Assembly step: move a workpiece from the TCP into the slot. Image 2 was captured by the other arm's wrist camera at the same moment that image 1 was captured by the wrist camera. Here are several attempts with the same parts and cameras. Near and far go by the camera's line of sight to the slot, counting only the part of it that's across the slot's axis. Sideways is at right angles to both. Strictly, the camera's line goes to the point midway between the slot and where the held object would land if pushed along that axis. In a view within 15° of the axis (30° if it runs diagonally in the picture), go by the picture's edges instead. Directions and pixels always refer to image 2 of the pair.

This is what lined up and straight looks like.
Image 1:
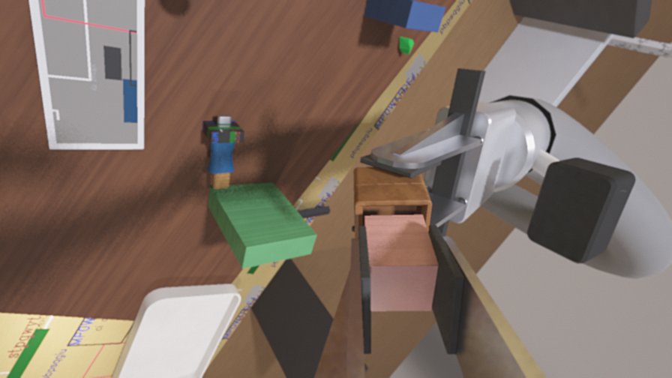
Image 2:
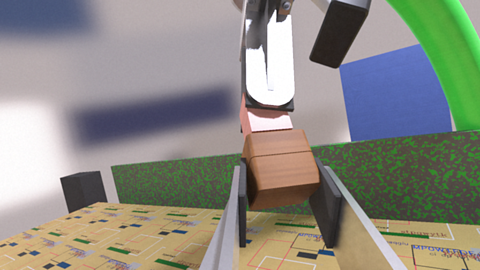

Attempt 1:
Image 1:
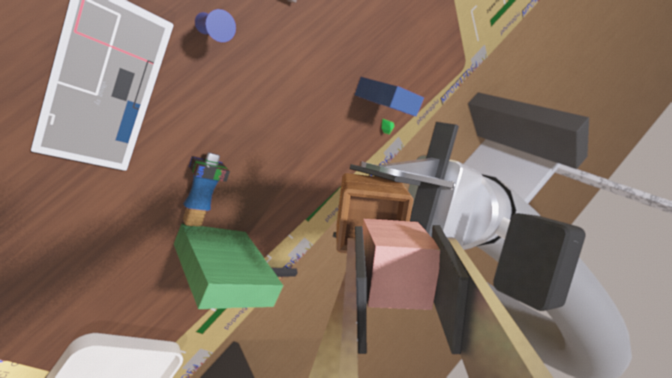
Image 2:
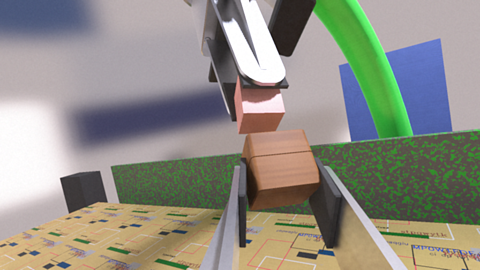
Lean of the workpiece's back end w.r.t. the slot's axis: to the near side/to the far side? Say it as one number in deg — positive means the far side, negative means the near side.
-3
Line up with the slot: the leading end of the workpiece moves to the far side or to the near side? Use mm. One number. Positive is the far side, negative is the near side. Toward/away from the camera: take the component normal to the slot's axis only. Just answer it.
5
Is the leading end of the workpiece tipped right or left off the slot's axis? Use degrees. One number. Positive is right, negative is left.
-4
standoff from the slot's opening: 10 mm

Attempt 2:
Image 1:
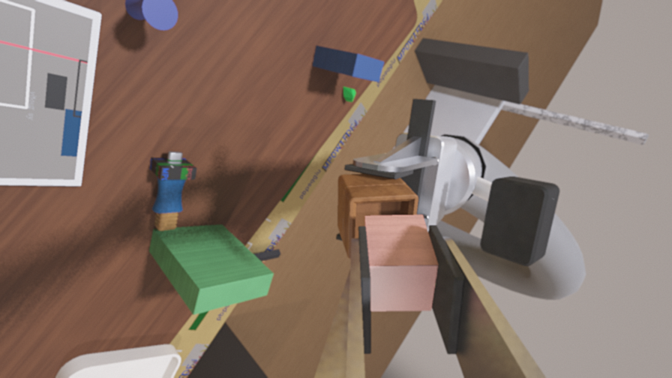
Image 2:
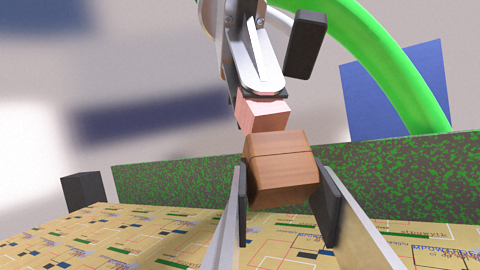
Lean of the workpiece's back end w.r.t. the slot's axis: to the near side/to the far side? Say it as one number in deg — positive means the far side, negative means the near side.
7
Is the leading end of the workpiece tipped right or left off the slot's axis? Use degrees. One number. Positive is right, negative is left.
12
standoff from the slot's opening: 9 mm

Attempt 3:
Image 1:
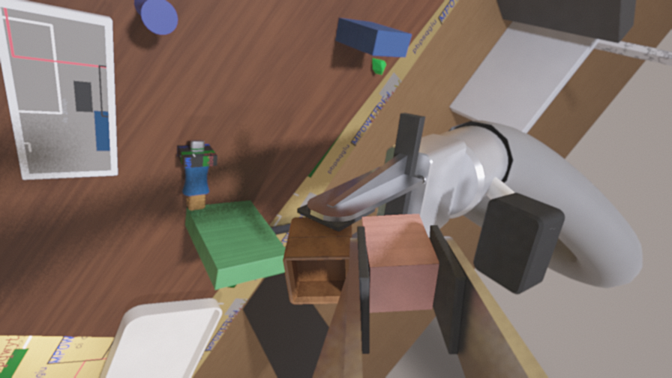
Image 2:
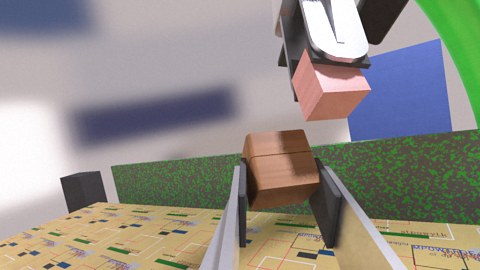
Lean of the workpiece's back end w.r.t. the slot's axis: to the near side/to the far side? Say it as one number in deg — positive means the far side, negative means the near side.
-2
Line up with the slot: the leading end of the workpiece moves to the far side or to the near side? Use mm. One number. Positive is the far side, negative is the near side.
12
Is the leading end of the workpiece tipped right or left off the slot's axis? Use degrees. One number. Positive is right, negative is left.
-1
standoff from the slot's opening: 1 mm

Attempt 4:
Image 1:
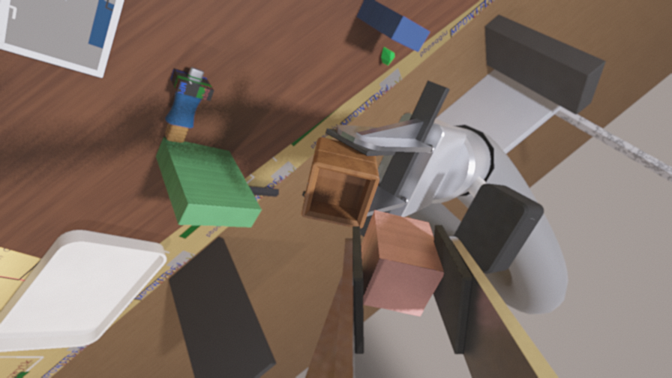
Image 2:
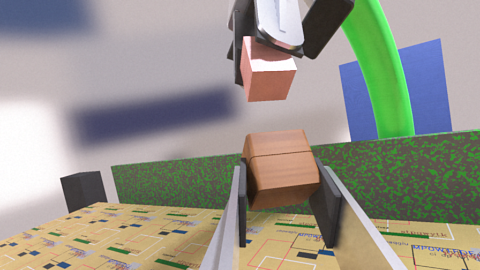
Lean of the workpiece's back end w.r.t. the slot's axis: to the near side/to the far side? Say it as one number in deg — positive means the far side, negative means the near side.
1
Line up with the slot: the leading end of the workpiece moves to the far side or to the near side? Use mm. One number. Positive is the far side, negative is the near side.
17
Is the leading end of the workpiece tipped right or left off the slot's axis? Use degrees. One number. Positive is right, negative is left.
0
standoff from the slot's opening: 18 mm

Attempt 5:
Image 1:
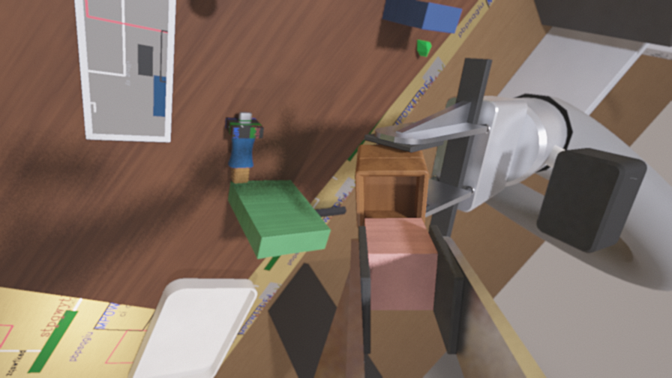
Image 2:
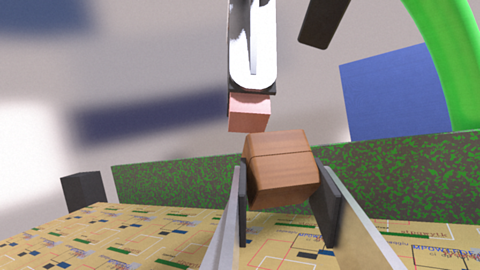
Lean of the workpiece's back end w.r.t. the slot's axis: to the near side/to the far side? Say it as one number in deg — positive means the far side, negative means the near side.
-1
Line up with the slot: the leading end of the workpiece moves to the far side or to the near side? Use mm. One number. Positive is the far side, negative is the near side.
2
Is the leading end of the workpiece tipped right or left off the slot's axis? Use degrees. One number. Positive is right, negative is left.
-11
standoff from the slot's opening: 13 mm
